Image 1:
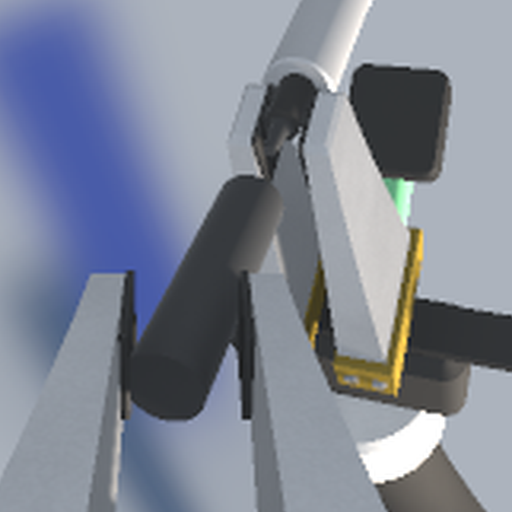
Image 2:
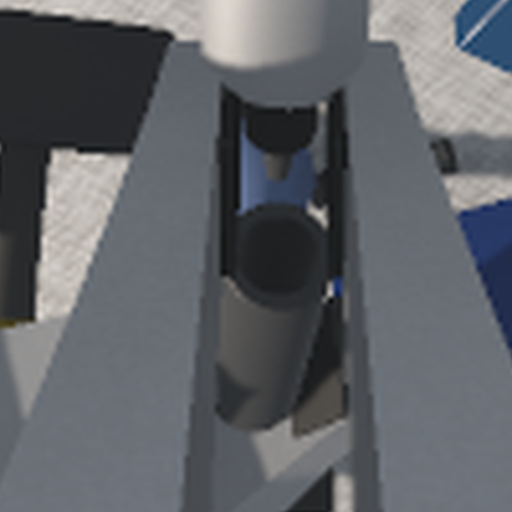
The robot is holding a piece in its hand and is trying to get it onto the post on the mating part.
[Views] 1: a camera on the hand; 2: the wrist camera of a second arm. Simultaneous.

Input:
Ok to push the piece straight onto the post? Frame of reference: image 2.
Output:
Not yet. Tilt the piece's back end 3.0° right and 8.8° towards the camera, pivoting on its leading end. Shift the piece 0.6 mm left and 3.0 mm away from the camera. Then slide it straight on.
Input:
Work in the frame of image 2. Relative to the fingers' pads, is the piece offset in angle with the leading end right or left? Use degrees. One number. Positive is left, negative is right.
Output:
17.7
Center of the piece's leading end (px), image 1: x=251, y=202
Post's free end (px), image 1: x=269, y=151
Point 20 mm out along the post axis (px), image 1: x=241, y=214
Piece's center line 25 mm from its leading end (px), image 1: x=216, y=277
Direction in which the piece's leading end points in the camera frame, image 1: [0.31, -0.49, 0.82]
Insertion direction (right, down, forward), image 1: [0.33, -0.62, 0.71]
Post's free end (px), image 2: x=277, y=170
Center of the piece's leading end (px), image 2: x=278, y=255
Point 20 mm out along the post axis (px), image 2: x=273, y=261
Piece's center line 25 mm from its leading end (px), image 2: x=265, y=323
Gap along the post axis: 13.0 mm
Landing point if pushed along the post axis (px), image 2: x=281, y=194
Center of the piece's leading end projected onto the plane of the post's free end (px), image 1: x=268, y=162
